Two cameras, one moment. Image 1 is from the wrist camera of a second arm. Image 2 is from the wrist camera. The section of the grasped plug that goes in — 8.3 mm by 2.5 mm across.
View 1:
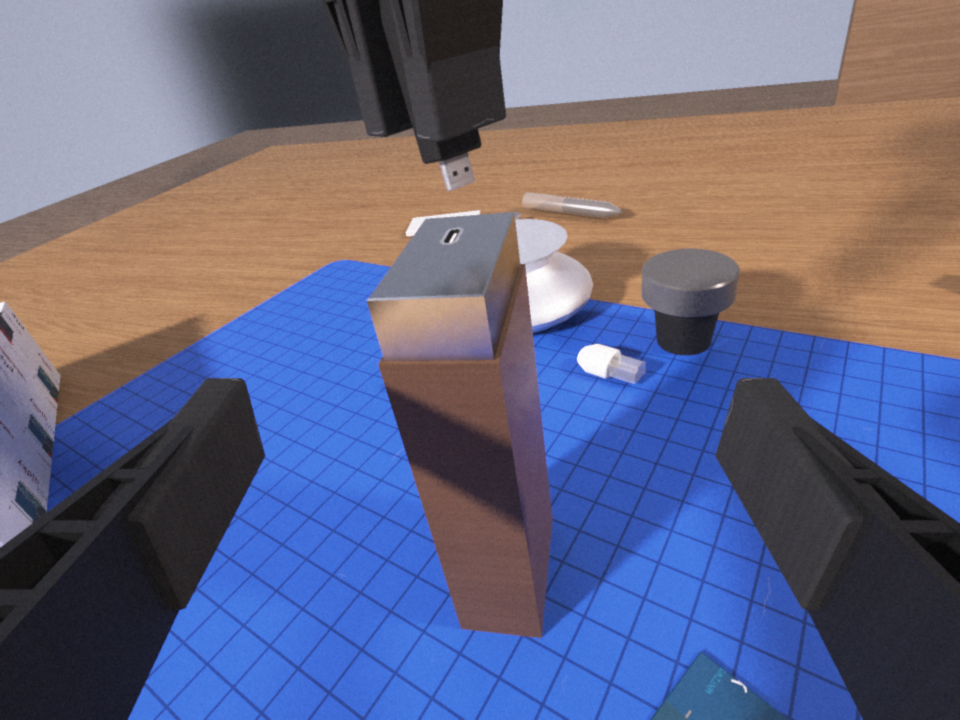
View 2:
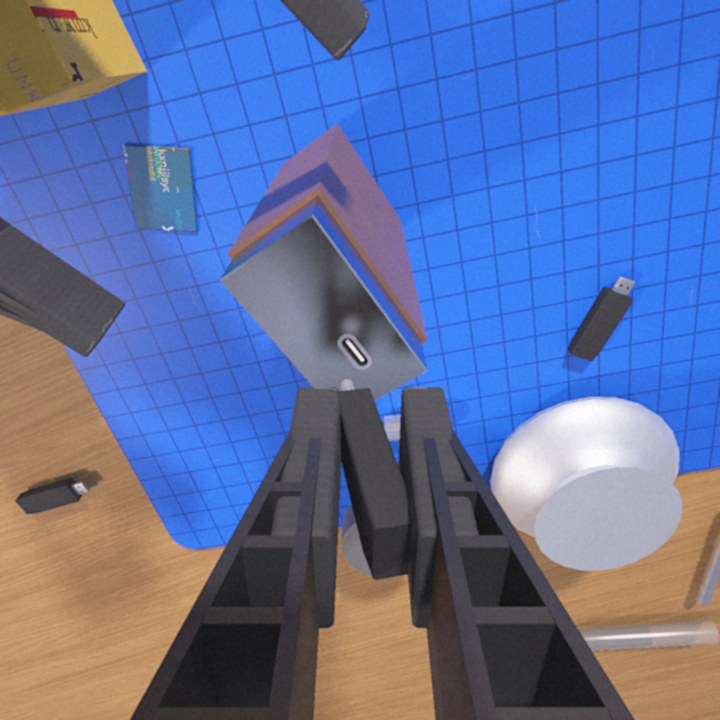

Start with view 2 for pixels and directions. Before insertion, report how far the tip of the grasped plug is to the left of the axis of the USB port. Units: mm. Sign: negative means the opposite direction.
2
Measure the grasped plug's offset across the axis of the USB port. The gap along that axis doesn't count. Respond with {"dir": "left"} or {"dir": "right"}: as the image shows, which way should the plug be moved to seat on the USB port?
{"dir": "right"}
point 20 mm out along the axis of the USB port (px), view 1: [436, 152]
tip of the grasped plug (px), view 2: [346, 394]
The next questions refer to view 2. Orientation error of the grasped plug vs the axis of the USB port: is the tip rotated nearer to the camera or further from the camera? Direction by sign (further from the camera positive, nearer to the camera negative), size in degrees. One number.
-1.3
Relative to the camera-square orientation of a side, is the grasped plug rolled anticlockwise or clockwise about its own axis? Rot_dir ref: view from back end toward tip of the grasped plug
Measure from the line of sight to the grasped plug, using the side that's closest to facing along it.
clockwise
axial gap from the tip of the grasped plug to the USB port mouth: 11 mm
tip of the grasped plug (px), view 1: [461, 186]
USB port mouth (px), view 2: [354, 352]
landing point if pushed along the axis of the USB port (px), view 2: [347, 367]
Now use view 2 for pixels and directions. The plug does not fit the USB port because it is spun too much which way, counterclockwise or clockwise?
clockwise
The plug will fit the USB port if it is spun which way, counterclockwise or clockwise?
counterclockwise
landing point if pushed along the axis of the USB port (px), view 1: [468, 231]
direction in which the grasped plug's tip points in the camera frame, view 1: [0.25, 0.88, 0.41]
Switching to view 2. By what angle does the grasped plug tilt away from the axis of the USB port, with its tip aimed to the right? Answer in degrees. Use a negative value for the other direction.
-11.1
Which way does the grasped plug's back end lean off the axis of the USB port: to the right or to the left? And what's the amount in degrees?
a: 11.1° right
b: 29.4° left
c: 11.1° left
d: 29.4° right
a
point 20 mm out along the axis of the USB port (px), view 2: [354, 401]
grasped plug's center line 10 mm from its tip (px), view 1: [449, 142]
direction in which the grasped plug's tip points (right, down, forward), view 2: [-0.19, -0.52, 0.83]
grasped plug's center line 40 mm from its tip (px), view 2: [390, 542]
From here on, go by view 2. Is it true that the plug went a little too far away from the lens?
Yes
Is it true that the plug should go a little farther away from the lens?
No
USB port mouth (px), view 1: [452, 235]
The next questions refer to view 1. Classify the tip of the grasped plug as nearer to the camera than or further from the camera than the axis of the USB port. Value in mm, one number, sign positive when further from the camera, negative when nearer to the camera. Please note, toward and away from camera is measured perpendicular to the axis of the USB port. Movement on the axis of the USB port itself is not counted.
1
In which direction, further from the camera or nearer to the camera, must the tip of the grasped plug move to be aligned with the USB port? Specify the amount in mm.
nearer, 1 mm
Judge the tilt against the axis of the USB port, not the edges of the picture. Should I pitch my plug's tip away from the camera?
Yes.
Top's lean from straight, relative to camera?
9.6° away from the camera.
